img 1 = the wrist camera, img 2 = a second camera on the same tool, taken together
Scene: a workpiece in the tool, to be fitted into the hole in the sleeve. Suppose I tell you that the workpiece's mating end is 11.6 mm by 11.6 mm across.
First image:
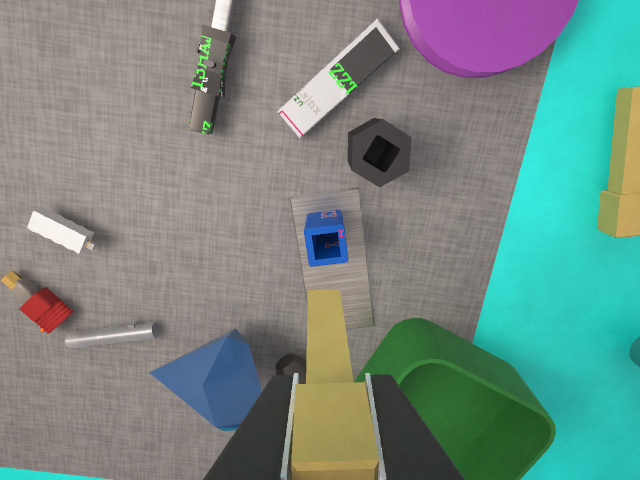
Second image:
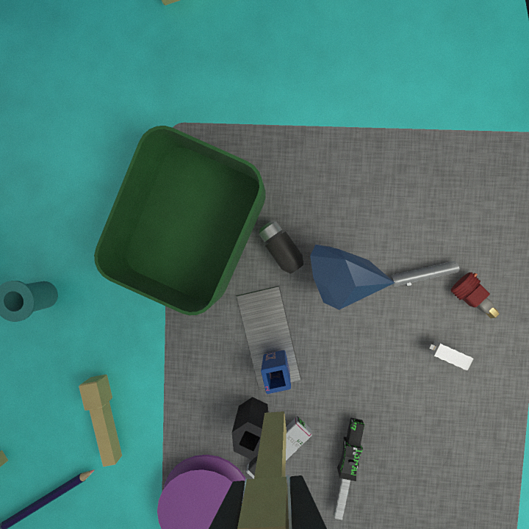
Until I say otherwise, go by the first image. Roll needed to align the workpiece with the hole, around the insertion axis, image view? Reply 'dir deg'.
ccw 7

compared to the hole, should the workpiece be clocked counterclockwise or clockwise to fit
counterclockwise

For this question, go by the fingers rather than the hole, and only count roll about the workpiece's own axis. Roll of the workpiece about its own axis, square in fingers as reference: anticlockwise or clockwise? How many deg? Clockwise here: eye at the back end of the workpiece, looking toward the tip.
0 degrees

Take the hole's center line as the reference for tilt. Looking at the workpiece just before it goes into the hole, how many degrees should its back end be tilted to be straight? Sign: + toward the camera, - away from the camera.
+2°

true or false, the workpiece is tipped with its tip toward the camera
true

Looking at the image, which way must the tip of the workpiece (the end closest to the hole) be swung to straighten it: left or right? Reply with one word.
right

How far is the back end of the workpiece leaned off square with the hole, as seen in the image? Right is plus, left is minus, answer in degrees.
2°

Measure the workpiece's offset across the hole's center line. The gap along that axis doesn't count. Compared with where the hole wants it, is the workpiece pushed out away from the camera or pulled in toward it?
Pushed out

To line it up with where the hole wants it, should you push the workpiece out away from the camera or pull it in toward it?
Pull in

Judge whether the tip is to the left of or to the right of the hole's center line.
left

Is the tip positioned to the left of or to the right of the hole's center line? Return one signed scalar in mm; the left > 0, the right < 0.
1.0

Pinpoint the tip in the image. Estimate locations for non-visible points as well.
[324, 304]

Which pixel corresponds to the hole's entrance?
[326, 246]

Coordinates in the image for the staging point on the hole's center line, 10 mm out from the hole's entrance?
[326, 252]

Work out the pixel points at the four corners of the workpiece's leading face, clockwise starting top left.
[307, 290], [339, 289], [340, 317], [308, 318]

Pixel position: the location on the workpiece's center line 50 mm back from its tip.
[329, 397]

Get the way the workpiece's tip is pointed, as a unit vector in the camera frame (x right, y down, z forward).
[-0.02, -0.32, 0.95]

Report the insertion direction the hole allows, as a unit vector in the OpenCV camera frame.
[0.01, -0.30, 0.95]

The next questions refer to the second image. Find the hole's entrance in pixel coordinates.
[275, 379]

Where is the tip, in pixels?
[275, 421]

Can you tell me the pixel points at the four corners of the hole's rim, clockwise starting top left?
[265, 373], [282, 369], [286, 385], [269, 389]

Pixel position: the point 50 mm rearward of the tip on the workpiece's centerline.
[269, 487]

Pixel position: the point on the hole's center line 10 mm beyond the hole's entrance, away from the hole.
[275, 385]

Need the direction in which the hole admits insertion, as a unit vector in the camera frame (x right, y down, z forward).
[0.03, -0.06, 1.00]

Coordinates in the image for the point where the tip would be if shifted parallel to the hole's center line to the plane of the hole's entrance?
[276, 376]

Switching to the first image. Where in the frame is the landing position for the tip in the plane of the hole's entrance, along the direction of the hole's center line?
[324, 250]

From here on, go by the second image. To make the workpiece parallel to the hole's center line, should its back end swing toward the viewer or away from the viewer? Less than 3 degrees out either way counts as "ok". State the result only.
ok
